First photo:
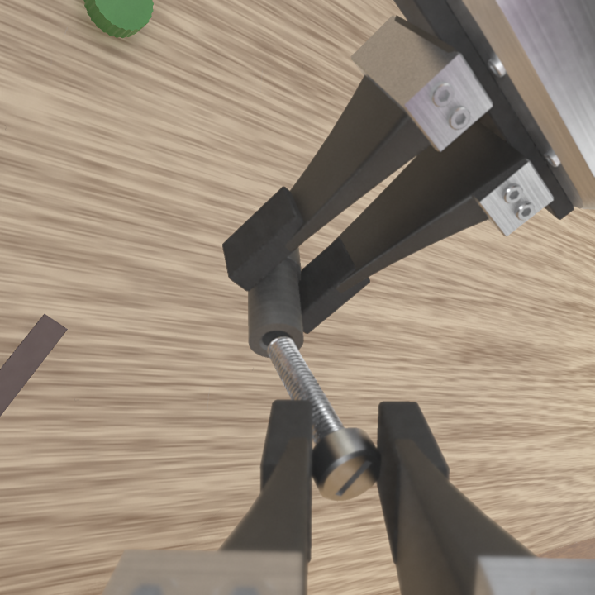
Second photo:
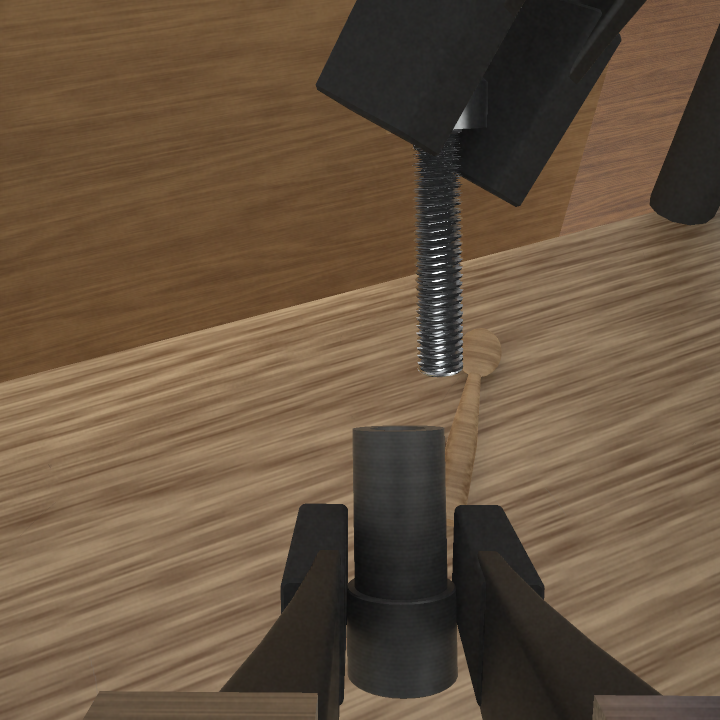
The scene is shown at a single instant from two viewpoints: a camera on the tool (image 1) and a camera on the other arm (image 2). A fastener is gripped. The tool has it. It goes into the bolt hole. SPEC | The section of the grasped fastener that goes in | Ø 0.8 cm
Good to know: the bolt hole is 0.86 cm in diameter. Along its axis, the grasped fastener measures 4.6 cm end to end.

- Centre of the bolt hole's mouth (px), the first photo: (276, 341)
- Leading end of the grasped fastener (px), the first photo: (280, 347)
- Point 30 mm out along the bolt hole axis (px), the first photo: (281, 430)
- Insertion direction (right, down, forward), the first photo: [-0.07, -0.73, 0.68]
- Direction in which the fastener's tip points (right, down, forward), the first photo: [-0.36, -0.53, 0.77]
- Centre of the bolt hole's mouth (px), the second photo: (398, 428)
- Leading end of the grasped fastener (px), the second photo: (440, 369)
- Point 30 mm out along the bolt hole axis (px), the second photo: (395, 264)
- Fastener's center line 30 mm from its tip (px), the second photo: (437, 189)
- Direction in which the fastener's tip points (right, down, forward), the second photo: [0.05, 0.95, 0.32]
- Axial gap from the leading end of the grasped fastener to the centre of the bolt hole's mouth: 10 mm
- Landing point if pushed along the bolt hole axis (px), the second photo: (441, 430)
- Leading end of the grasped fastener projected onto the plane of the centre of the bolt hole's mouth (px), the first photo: (278, 319)
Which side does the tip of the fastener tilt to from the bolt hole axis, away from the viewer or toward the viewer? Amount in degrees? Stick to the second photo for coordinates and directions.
Away, 21 degrees
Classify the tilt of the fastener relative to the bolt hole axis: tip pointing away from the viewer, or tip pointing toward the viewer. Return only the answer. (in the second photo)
Away
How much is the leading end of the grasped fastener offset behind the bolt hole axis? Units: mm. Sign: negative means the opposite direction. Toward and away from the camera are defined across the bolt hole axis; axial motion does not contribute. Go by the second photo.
-7
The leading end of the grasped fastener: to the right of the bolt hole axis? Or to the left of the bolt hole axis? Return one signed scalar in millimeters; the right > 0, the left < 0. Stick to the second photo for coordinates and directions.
8
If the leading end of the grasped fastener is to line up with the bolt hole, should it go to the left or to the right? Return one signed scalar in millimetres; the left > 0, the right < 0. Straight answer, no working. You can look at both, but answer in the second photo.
8
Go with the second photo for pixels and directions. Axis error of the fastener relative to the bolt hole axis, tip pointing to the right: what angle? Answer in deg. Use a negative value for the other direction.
0
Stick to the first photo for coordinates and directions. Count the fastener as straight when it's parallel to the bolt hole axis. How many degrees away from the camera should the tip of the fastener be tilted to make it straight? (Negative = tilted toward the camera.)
-12°
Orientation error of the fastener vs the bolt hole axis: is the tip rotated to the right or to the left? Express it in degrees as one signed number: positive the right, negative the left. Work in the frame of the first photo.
-17
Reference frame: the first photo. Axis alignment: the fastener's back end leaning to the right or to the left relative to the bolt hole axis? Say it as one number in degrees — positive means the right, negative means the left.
17
